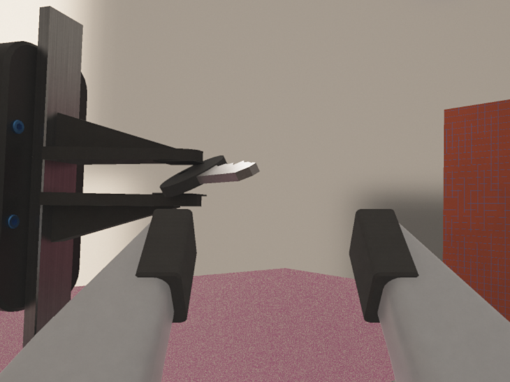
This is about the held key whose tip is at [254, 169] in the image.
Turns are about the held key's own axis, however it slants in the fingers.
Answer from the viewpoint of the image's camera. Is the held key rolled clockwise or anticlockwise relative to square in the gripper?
anticlockwise
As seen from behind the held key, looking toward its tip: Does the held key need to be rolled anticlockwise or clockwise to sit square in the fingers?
anticlockwise
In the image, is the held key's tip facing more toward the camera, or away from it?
toward
